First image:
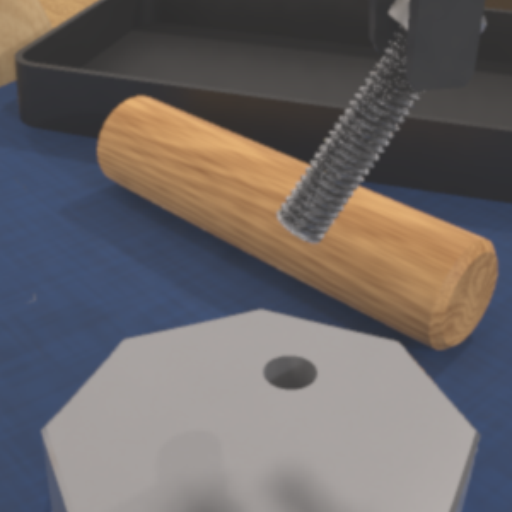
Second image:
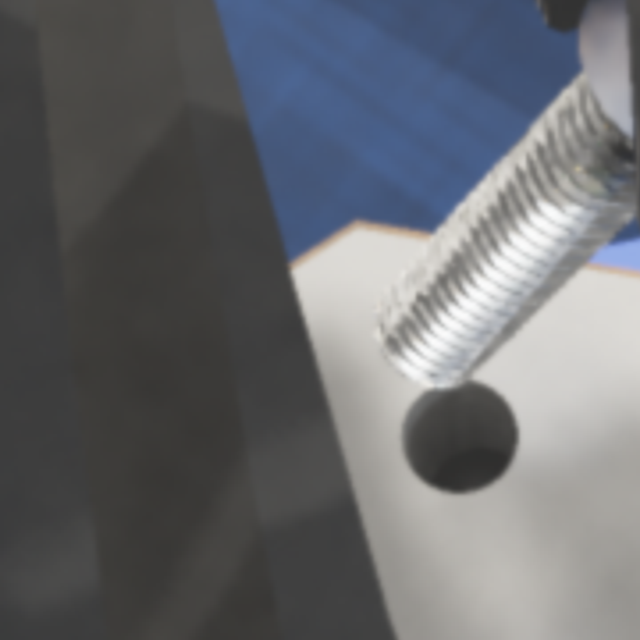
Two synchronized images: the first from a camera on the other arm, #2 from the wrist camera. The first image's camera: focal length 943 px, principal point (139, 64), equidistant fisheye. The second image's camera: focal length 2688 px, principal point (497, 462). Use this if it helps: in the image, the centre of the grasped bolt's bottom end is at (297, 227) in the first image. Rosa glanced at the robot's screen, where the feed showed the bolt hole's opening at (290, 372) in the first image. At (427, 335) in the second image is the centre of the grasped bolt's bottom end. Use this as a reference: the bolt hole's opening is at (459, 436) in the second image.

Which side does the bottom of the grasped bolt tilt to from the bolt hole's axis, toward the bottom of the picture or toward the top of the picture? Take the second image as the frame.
Down
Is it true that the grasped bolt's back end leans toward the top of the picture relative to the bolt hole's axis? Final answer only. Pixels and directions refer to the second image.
Yes
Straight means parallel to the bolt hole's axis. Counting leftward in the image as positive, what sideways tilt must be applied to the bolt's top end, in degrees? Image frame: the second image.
29°
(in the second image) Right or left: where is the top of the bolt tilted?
right
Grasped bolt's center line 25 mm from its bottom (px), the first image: (394, 85)
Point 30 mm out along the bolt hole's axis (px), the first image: (299, 211)
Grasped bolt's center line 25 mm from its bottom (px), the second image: (610, 142)
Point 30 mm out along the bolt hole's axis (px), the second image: (425, 327)
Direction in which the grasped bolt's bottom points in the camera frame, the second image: [-0.44, 0.40, 0.81]
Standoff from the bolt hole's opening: 27.1 mm
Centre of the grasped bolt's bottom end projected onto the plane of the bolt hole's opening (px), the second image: (457, 432)
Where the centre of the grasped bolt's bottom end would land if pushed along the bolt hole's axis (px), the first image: (289, 371)
